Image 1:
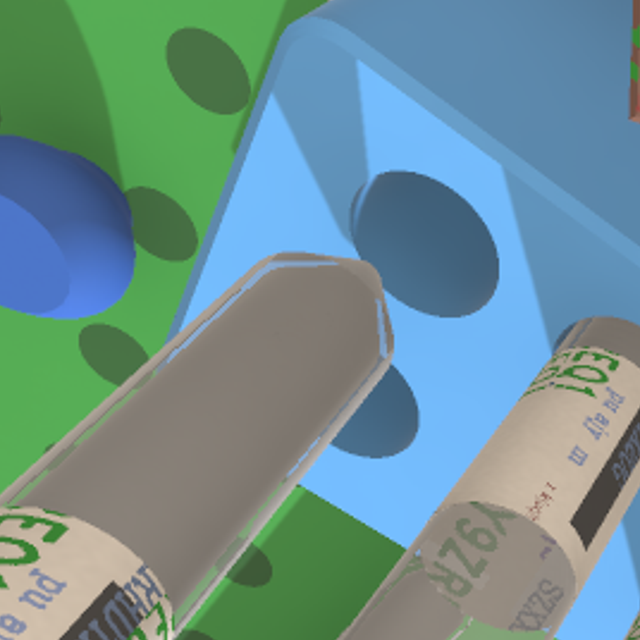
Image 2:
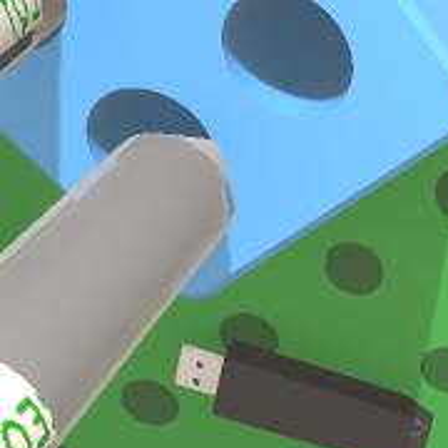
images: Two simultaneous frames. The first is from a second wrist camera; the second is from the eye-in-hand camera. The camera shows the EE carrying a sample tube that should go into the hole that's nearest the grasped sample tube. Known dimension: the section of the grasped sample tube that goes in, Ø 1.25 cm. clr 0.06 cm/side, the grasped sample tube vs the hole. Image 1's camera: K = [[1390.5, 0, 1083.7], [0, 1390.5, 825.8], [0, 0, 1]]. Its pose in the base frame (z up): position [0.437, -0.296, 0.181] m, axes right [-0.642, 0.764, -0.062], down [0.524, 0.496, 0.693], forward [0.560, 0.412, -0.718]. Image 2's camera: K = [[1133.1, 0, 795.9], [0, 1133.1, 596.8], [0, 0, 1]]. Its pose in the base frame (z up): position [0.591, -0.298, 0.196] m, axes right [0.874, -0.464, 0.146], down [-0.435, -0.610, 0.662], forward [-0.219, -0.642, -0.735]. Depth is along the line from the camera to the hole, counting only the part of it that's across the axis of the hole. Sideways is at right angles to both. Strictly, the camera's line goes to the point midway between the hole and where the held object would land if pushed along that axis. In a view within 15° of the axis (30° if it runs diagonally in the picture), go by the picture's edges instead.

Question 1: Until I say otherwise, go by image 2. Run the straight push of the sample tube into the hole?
No. Tilt the sample tube's tail end 6.2° to the right, pivoting on its tip. Move the sample tube 7 mm to the left. Then push it straight in.
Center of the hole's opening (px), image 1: (425, 246)
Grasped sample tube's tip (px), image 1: (363, 276)
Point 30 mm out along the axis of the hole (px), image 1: (269, 399)
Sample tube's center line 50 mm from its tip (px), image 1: (102, 555)
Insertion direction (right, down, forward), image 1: [0.06, -0.69, 0.72]
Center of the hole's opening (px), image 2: (152, 149)
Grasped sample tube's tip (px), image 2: (209, 152)
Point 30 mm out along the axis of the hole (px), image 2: (67, 265)
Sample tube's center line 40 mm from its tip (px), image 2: (52, 321)
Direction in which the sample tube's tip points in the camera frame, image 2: [-0.04, -0.67, 0.74]
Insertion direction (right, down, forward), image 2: [-0.15, -0.66, 0.73]
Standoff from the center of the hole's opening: 2 mm
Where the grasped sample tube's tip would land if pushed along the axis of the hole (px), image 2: (212, 147)
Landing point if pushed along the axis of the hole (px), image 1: (370, 269)
